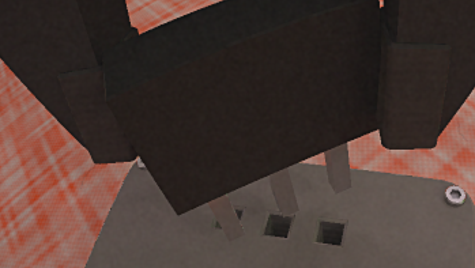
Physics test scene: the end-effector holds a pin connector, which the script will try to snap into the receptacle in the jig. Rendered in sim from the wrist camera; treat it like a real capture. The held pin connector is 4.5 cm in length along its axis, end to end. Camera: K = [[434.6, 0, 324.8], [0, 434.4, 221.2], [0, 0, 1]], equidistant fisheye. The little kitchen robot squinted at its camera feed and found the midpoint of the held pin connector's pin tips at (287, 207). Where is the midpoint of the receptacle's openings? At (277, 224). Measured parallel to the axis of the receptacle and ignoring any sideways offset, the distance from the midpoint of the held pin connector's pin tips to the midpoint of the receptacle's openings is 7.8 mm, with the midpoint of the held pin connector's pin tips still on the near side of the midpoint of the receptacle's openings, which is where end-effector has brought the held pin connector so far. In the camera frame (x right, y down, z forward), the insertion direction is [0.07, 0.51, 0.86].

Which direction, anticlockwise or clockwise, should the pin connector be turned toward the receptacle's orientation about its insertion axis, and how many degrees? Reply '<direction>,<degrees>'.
clockwise,36.2
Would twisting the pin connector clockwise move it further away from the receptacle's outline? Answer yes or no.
No
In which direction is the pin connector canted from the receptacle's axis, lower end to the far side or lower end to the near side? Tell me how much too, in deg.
Near side, 2.6 deg
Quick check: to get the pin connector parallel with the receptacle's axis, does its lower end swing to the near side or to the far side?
Far side
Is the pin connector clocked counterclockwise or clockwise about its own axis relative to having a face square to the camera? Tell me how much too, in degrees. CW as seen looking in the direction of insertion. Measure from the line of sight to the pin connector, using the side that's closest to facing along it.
Counterclockwise, 8.1 deg
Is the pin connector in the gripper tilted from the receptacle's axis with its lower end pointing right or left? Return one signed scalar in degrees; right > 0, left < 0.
1.4
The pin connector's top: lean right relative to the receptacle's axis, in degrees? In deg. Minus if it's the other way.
-1.4
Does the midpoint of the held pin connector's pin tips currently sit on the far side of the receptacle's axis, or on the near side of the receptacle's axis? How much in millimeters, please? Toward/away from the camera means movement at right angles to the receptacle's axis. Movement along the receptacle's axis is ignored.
Near side, 1.7 mm
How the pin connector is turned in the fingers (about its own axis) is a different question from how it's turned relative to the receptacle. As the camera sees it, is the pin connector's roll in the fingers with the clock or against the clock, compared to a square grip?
against the clock
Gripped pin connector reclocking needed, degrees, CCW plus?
-23.9°
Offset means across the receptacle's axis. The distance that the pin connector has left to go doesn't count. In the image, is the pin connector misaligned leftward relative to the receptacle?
No
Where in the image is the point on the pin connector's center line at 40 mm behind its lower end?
(239, 45)
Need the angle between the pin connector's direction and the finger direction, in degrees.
11.0 deg
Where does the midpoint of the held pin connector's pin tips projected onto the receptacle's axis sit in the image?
(271, 205)
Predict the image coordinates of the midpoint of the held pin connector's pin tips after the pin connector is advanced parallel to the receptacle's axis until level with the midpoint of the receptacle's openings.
(292, 226)
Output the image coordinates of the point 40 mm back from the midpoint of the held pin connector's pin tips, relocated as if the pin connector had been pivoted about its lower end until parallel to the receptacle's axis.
(248, 50)
